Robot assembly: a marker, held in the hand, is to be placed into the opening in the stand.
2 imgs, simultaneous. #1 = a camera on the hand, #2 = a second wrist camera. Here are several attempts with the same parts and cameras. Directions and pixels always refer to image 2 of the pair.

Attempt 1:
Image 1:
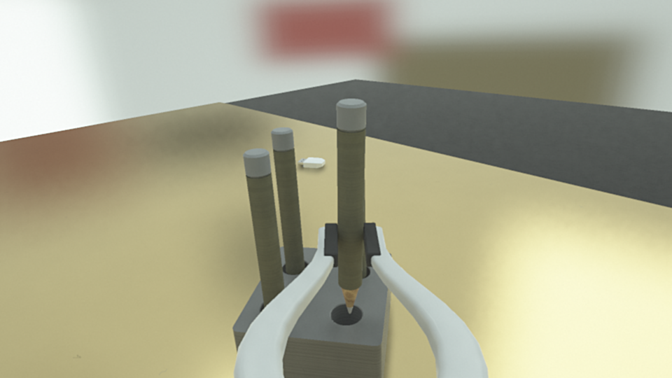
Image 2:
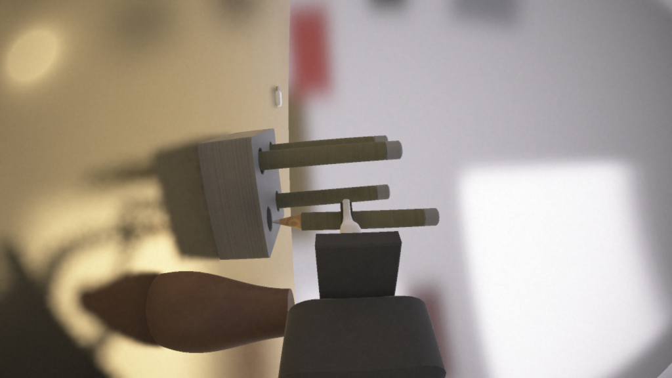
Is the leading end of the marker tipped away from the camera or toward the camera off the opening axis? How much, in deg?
away, 1.8 degrees
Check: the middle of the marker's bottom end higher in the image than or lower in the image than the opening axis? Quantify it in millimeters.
lower, 2 mm
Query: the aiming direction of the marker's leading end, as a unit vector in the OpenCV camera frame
[-1.00, 0.03, 0.01]

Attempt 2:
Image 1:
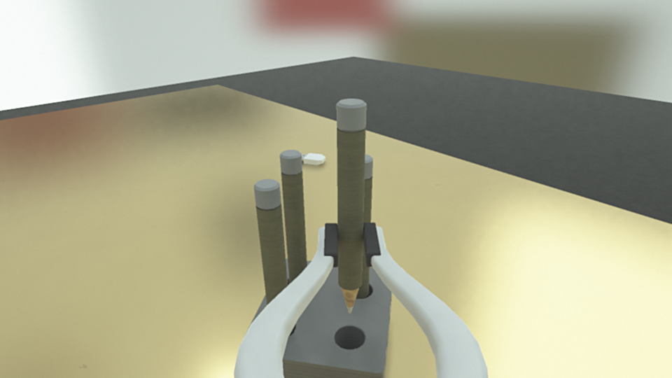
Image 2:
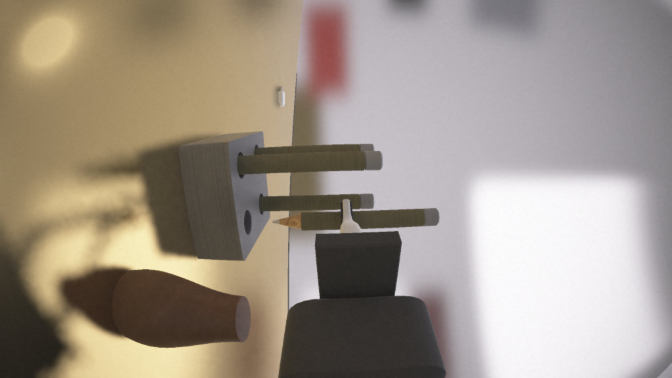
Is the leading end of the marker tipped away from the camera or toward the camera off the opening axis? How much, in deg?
0.0 degrees
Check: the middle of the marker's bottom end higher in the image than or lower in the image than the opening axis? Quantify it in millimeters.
0 mm
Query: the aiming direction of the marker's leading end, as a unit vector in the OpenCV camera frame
[-1.00, 0.03, 0.01]

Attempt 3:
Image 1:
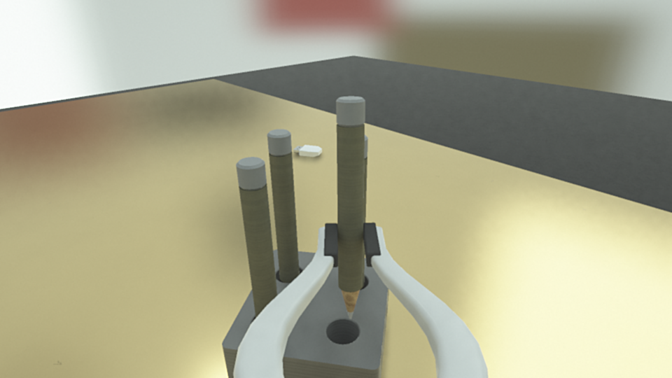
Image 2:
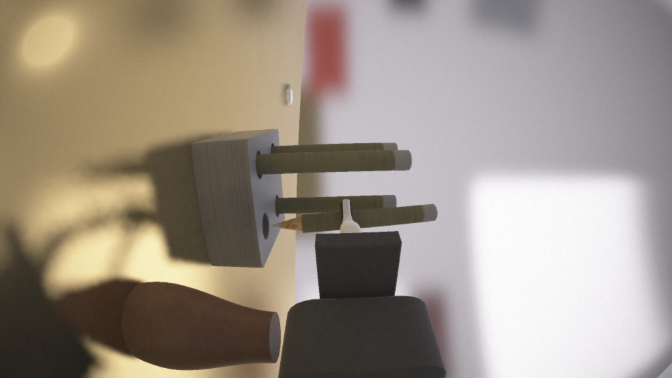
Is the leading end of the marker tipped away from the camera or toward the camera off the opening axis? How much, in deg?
toward, 4.4 degrees
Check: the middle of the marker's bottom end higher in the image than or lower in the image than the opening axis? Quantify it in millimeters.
0 mm
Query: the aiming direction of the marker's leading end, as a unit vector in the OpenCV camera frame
[-0.99, 0.07, -0.07]

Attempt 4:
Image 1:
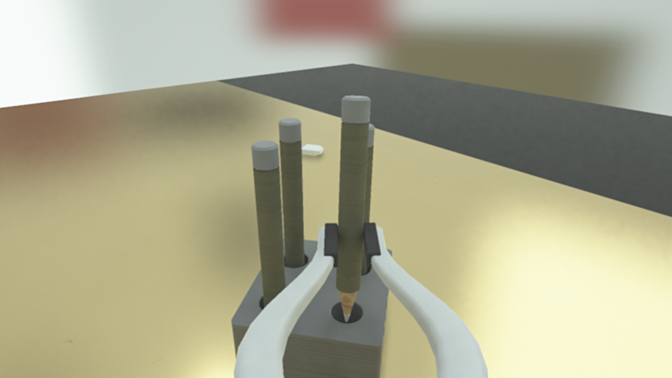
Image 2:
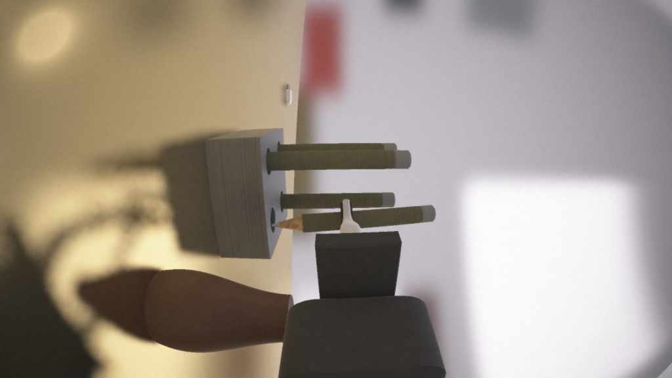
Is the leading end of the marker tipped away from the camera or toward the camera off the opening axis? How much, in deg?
toward, 6.5 degrees
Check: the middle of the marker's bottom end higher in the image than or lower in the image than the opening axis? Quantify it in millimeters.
lower, 4 mm
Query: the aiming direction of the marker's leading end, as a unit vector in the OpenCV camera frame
[-0.99, 0.06, -0.14]

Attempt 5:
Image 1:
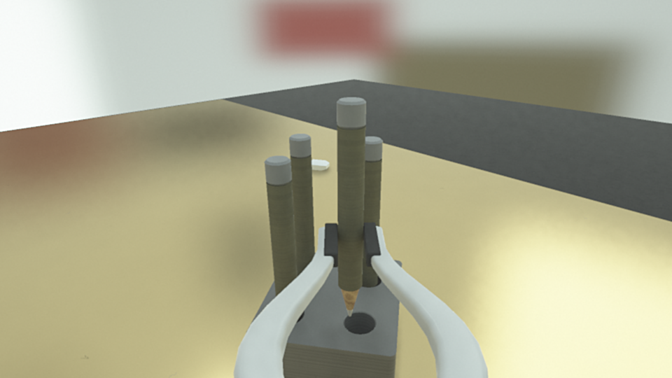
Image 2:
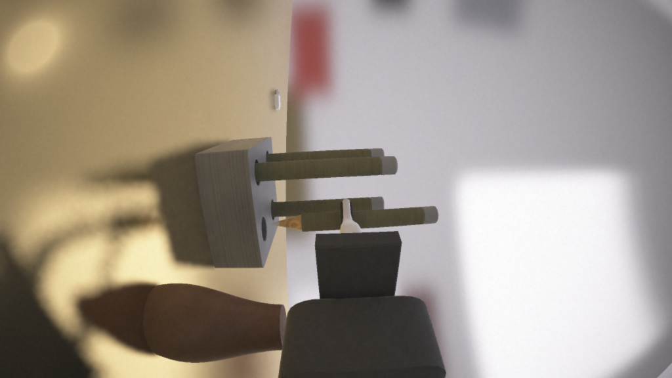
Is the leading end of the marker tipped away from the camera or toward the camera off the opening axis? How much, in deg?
away, 0.2 degrees
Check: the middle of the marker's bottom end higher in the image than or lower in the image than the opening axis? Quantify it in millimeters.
higher, 3 mm
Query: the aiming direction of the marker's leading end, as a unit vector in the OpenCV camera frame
[-1.00, 0.05, -0.04]

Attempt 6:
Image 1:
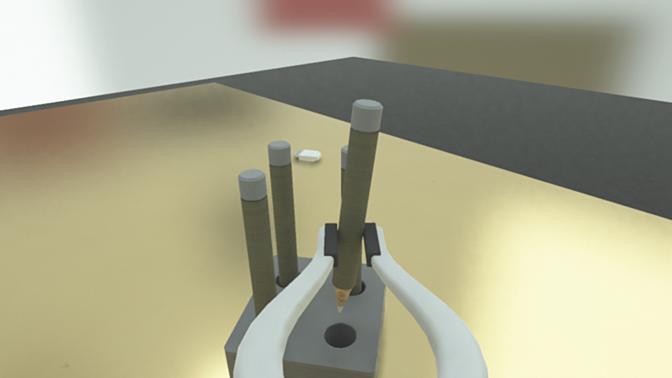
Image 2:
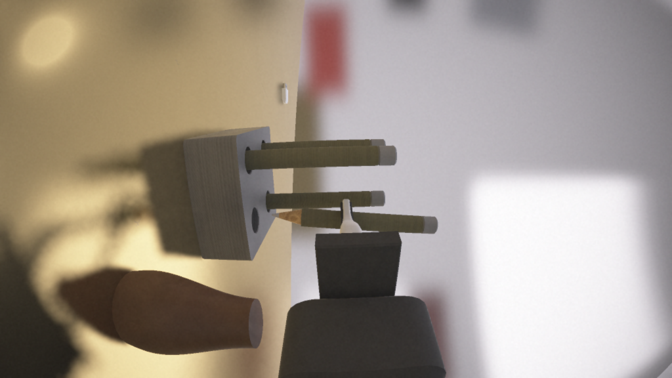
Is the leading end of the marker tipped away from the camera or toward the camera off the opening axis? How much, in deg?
toward, 2.9 degrees
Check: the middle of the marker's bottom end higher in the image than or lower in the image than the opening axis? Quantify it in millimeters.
higher, 3 mm
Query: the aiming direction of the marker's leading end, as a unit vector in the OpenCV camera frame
[-1.00, -0.07, -0.03]
